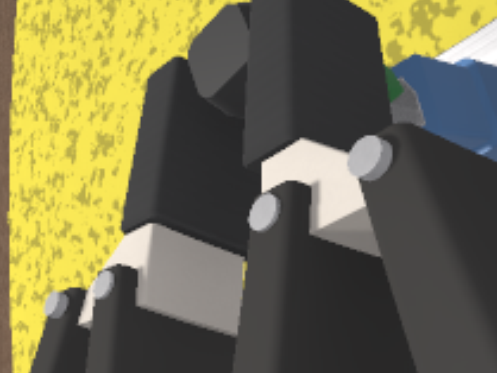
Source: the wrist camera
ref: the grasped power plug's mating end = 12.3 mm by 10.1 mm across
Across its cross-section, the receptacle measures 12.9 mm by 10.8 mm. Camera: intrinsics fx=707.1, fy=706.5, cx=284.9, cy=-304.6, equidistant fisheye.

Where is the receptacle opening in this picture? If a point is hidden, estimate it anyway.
(390, 112)
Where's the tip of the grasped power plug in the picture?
(372, 92)
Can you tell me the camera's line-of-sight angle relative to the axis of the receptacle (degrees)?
40
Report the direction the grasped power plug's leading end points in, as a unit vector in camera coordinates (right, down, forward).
[0.71, 0.52, 0.48]
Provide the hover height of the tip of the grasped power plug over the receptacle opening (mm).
3.0
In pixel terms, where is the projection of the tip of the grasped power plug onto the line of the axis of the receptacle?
(380, 110)
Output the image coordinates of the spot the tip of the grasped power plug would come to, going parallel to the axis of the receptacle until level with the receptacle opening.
(382, 94)
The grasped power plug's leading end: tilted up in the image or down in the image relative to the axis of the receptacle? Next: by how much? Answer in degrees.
1° down
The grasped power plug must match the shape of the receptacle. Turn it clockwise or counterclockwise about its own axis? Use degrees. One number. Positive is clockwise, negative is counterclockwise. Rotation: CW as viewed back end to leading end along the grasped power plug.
15
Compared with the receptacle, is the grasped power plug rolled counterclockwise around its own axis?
yes
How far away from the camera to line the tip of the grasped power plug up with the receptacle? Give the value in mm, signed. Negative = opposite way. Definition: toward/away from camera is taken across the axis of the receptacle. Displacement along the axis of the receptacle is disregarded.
-3.1
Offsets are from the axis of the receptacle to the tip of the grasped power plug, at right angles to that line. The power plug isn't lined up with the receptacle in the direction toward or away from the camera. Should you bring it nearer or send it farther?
Nearer
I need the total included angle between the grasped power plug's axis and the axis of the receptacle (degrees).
1
